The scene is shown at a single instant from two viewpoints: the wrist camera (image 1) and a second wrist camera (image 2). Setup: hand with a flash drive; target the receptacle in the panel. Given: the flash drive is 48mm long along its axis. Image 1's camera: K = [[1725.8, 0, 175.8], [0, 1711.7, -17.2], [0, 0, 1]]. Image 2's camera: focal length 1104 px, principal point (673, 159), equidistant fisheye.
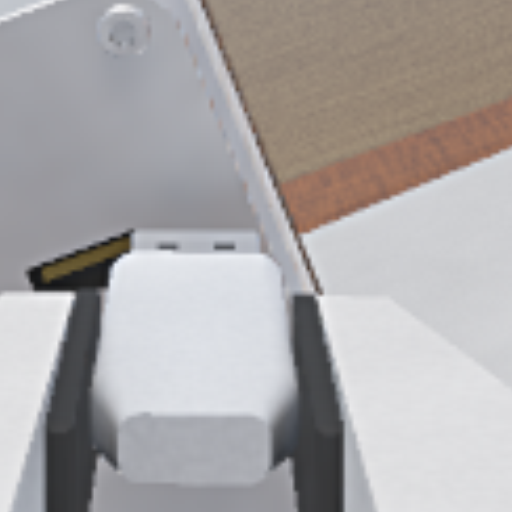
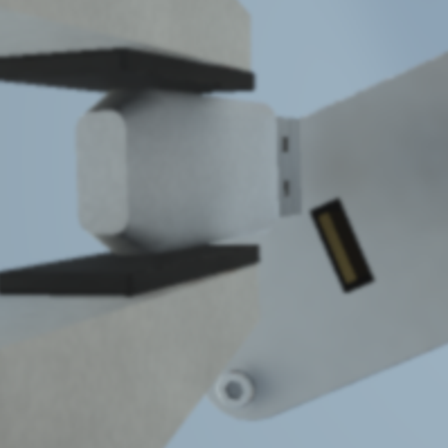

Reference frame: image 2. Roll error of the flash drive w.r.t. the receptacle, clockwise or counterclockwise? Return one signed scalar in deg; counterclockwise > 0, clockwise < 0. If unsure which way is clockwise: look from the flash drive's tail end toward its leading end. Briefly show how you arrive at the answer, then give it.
Across its leading end, its midline runs from (283, 118) to (286, 214)
Matched to the receptacle, that would run from (266, 122) to (302, 210)
So it's rolled about 22° clockwise
=> -22

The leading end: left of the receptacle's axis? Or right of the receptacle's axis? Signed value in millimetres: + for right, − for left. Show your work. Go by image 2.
Leading end at (284, 166), receptacle at (341, 245)
Gap along the axis ≈ 8.8 mm
Pushed straight in, it lands at (302, 166)
Its miss has a component of 38.4 px left
Scale that way ≈ 7.19 px/mm
Offset = 38.4 / 7.19 = 5.3 mm
=> -5.3

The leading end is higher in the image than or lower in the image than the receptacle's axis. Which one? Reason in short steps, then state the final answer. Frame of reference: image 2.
Leading end at (284, 166), receptacle at (341, 245)
Gap along the axis ≈ 8.8 mm
Pushed straight in, it lands at (302, 166)
Its miss has a component of 79.1 px up in the image
Scale that way ≈ 7.5 px/mm
Offset = 79.1 / 7.5 = 10.5 mm
=> higher

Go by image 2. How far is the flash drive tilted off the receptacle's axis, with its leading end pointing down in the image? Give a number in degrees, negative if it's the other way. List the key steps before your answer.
Leading end at (284, 166)
30 mm back along its center line: (185, 169)
If it were straight, that would be at (201, 167)
The difference has a component of 2.9 px down in the image
At about 10.05 px/mm, that's 2.9 / 10.05 = 0.3 mm
Its tail end leans asin(0.3 / 30) = 1° that way, so its leading end points up in the image
=> -1

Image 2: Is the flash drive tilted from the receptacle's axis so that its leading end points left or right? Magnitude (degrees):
right, 3°
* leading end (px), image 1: (195, 253)
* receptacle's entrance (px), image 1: (89, 269)
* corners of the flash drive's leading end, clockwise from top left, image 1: (133, 229), (258, 231), (258, 276), (133, 275)
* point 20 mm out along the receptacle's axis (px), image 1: (77, 346)
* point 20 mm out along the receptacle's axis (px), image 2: (302, 258)
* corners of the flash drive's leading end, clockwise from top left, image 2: (266, 119), (299, 118), (302, 214), (269, 214)
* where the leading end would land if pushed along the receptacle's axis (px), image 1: (195, 223)

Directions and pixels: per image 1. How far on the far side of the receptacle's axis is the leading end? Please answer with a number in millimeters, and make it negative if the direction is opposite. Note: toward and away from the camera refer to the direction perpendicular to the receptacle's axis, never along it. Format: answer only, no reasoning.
-5.8

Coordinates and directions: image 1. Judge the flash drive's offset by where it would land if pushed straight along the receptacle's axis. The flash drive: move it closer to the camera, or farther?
Farther

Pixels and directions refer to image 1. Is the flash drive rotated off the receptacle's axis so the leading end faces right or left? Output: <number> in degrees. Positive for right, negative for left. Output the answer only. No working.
1

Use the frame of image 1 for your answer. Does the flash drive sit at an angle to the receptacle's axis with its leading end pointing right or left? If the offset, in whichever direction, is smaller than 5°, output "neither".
neither

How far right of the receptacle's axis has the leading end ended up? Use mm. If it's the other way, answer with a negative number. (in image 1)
10.3

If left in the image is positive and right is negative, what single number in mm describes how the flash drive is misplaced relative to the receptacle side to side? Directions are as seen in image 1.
-10.3 mm
